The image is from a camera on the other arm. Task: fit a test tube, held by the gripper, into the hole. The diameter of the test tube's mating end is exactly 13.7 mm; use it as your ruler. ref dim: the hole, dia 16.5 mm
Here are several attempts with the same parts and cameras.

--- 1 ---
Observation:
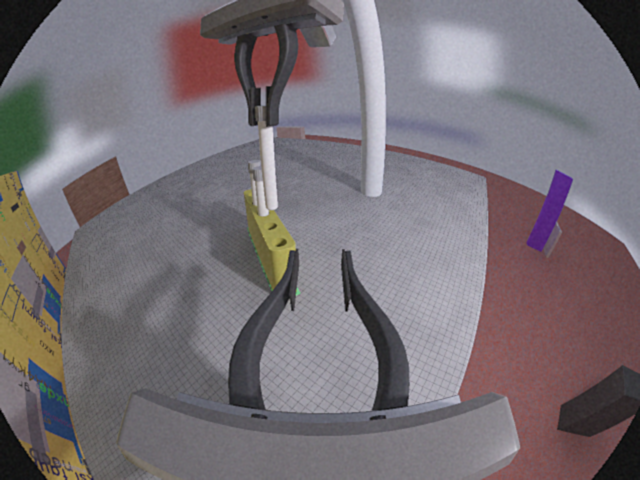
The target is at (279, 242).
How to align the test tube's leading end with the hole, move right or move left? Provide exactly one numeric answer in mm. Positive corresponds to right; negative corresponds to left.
5
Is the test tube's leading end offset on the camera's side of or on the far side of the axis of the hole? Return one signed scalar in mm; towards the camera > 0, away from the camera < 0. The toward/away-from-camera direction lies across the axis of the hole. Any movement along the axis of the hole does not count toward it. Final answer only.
-34

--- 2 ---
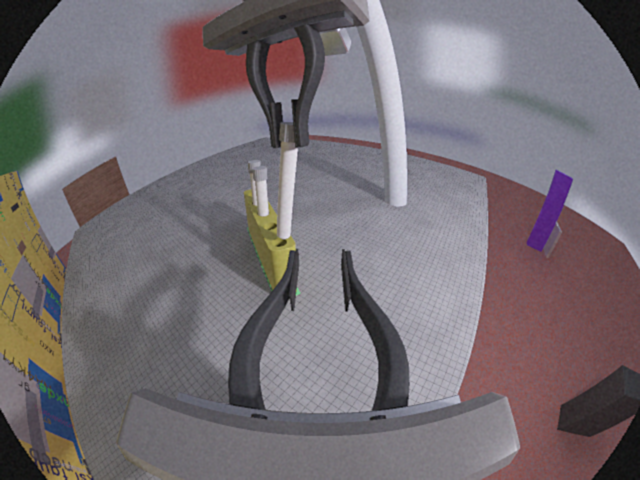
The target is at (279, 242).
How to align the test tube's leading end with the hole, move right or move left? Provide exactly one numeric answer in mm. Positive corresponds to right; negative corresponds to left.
-5
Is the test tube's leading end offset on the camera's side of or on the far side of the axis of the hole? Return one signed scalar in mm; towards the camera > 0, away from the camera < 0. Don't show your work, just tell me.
1

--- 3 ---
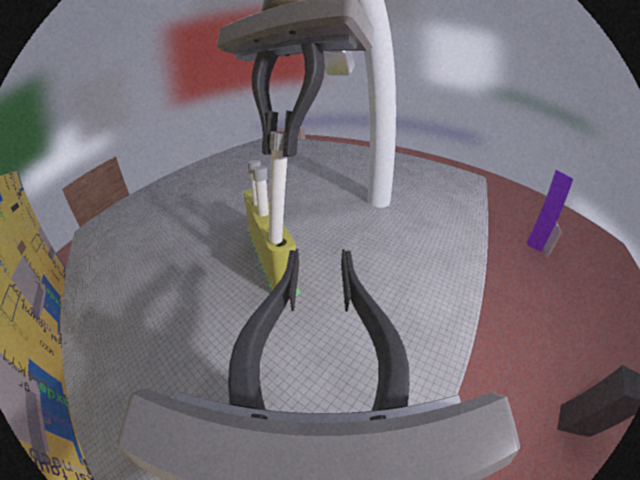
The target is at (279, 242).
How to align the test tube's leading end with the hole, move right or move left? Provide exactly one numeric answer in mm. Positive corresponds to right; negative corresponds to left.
4
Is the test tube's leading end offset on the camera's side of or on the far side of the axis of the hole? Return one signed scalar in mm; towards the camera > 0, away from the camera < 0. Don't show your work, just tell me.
-3

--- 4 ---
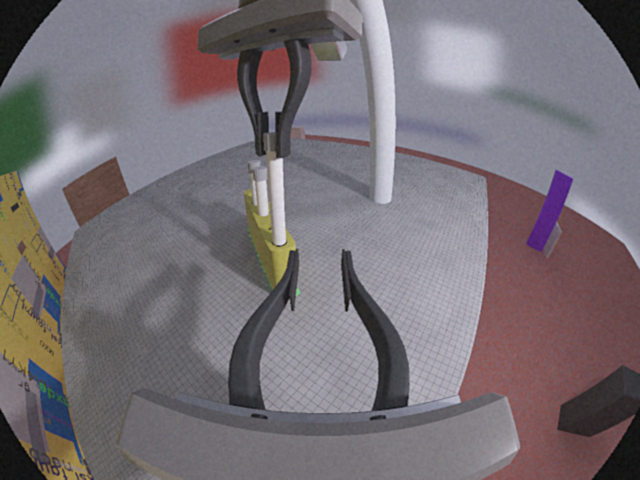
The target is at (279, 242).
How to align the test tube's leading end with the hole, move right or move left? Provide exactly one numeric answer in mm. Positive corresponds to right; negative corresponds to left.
0
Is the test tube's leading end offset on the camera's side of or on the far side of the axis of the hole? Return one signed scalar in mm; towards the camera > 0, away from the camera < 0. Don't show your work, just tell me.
0

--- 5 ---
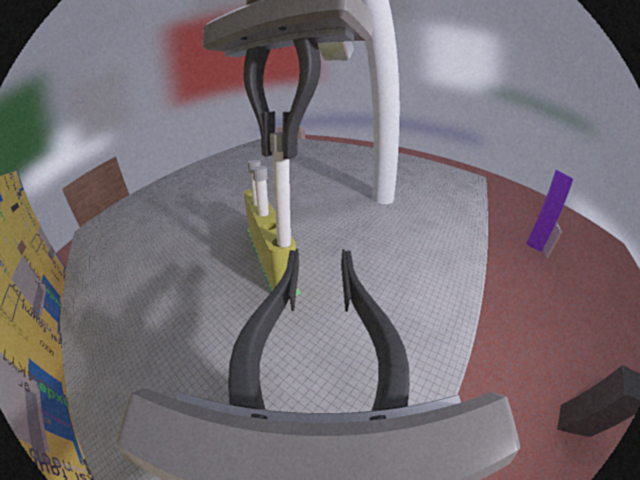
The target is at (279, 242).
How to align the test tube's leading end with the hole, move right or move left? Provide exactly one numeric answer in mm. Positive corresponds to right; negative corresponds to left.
-5
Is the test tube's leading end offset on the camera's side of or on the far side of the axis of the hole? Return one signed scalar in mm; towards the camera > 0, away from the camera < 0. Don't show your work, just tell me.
4

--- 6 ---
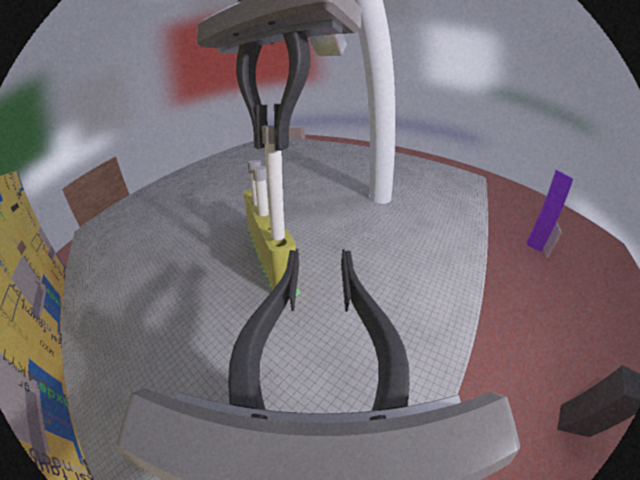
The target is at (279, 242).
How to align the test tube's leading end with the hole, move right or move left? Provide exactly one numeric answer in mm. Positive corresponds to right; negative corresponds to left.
1
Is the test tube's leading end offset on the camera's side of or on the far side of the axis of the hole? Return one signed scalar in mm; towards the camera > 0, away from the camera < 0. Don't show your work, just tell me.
0

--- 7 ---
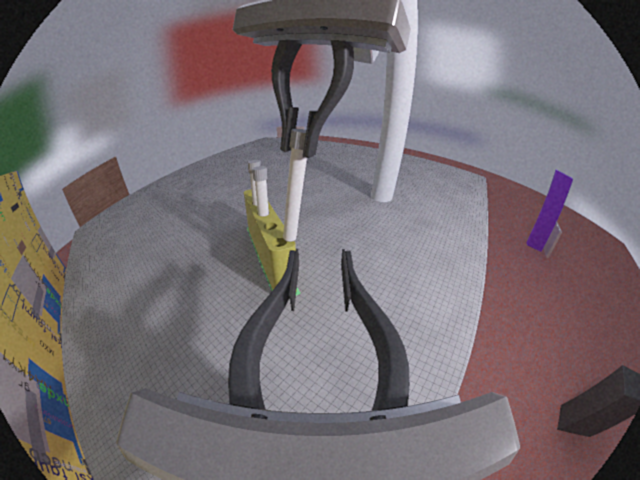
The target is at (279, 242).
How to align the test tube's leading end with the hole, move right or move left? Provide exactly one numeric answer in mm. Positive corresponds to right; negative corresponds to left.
-11
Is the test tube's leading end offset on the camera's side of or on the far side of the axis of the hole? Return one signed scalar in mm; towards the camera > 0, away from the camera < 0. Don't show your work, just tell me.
-3

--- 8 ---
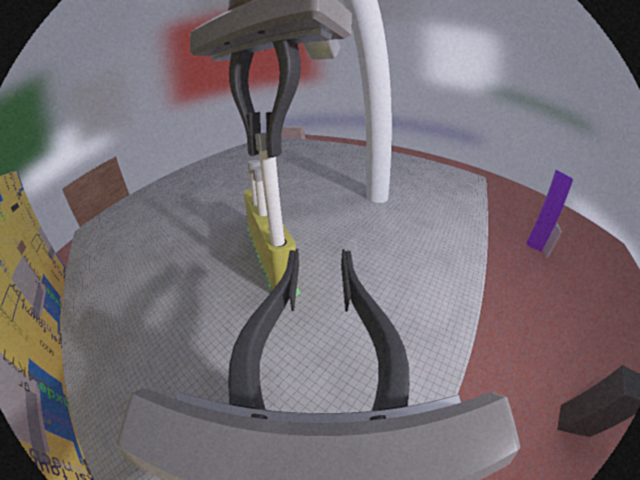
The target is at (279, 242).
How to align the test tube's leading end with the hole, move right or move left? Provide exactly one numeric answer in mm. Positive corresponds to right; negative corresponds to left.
2
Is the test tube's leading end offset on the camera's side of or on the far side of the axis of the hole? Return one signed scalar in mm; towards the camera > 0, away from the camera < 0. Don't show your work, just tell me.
2
